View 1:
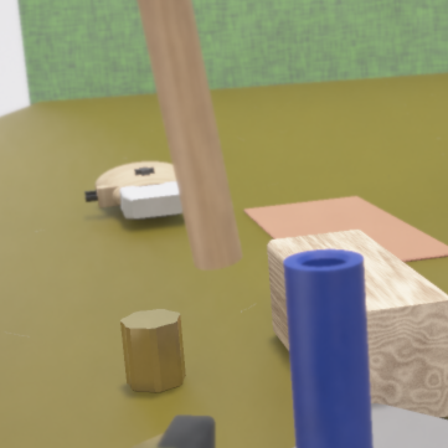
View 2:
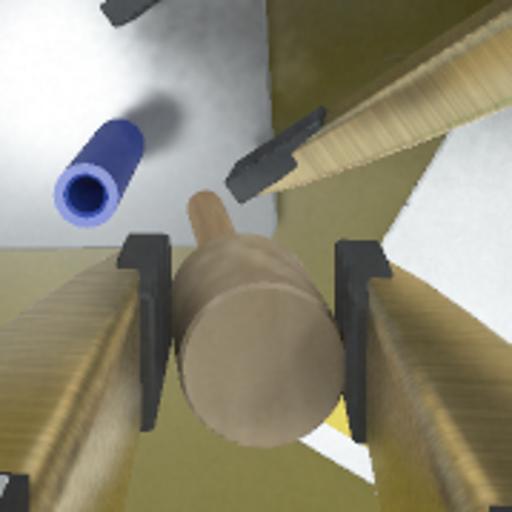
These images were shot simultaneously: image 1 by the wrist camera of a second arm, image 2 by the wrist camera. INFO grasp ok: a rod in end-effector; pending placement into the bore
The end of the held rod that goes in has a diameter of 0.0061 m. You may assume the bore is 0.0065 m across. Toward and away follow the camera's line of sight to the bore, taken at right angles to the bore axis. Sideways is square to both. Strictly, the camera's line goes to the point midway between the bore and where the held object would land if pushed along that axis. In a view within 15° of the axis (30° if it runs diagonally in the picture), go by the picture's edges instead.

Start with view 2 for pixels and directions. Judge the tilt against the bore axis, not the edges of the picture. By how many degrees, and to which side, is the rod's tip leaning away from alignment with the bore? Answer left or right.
8 degrees, left
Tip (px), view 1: (218, 260)
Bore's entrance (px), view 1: (323, 259)
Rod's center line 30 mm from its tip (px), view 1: (168, 20)
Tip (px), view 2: (205, 208)
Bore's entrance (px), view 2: (85, 195)
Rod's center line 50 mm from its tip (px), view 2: (252, 334)
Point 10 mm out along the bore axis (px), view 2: (75, 211)
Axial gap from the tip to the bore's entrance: 5.1 mm
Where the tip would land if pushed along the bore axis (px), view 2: (206, 200)
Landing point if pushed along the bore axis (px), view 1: (221, 298)
